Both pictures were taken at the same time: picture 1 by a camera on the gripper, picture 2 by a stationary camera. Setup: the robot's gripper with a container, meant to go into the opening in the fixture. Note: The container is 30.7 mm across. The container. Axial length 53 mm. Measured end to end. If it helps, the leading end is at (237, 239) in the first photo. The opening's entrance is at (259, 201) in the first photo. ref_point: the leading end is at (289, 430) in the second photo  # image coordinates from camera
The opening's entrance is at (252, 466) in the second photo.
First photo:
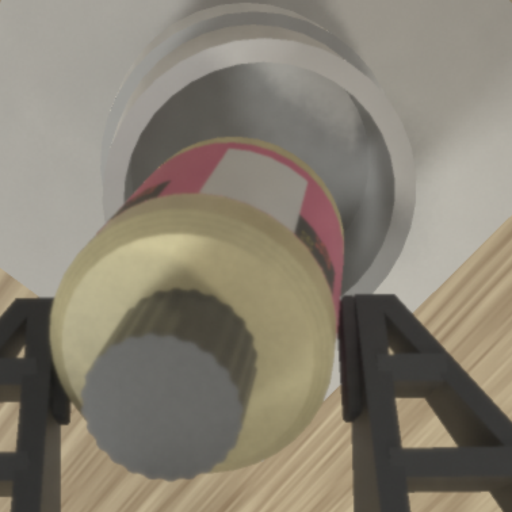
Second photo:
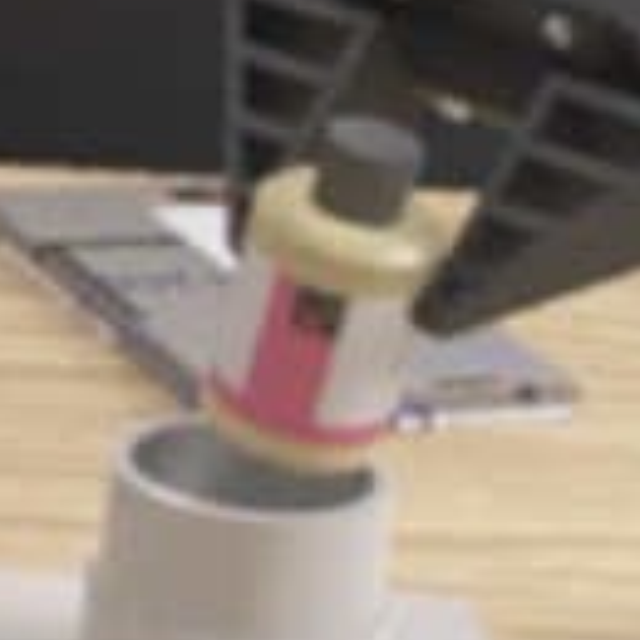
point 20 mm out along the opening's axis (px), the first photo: (271, 243)
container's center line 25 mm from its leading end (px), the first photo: (209, 302)
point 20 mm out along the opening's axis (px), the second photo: (266, 350)
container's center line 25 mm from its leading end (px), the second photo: (329, 296)
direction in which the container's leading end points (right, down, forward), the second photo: [-0.24, 0.85, 0.46]
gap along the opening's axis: 6.6 mm
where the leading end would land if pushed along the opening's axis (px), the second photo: (284, 468)
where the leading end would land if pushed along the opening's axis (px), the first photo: (234, 226)
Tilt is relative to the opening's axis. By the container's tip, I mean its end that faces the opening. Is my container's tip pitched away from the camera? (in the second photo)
Yes.
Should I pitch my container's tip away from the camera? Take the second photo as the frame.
No.
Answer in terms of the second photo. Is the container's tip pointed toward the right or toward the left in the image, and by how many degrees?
Toward the left, 8°
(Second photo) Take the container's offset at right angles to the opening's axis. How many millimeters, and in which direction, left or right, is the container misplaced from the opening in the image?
5.2 mm, right
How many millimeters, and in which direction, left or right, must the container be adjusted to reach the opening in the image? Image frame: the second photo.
5.2 mm, left
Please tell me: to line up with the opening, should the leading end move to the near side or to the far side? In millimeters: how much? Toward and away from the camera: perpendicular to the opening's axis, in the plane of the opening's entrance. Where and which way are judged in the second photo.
0.6 mm to the near side
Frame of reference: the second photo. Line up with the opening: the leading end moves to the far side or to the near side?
near side
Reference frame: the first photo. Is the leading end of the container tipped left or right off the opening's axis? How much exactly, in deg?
11 deg right
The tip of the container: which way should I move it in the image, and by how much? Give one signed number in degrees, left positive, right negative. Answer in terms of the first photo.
11°
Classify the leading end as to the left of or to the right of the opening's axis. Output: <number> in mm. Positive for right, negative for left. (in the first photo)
-4.4
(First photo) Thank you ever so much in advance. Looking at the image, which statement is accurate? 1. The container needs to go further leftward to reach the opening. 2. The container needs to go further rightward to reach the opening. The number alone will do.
2
